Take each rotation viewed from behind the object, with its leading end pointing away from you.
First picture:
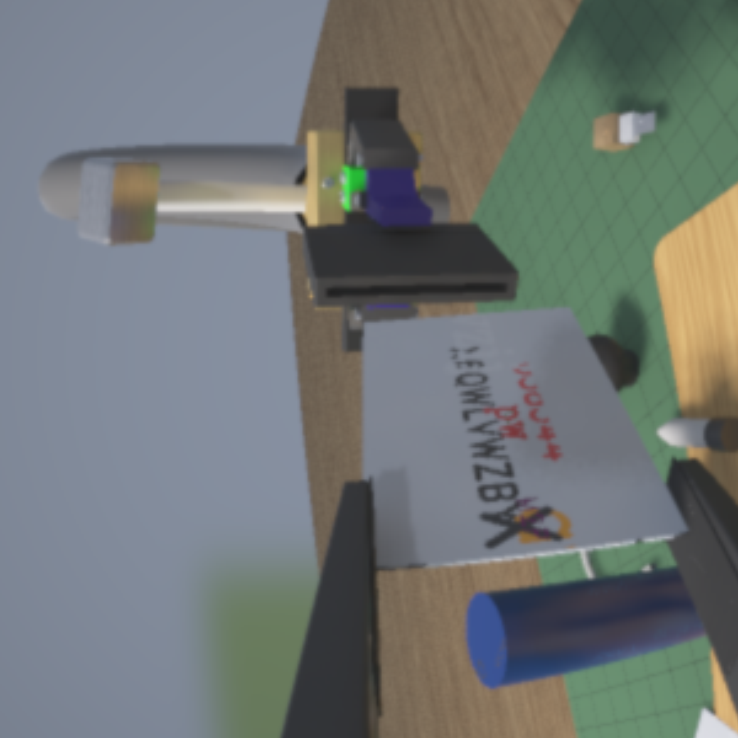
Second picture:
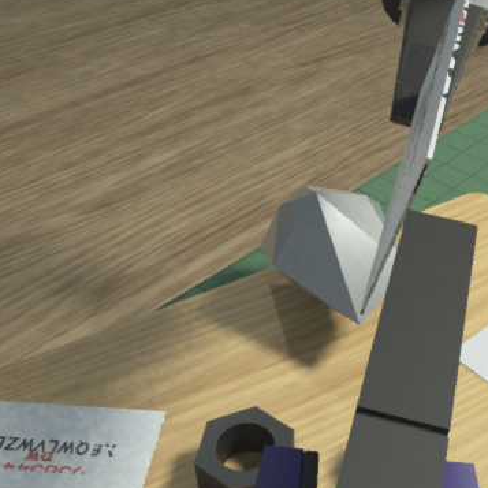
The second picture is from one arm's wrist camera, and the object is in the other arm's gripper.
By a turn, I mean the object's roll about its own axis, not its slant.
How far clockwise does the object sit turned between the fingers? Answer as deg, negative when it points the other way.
-3

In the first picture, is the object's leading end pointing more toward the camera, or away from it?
away
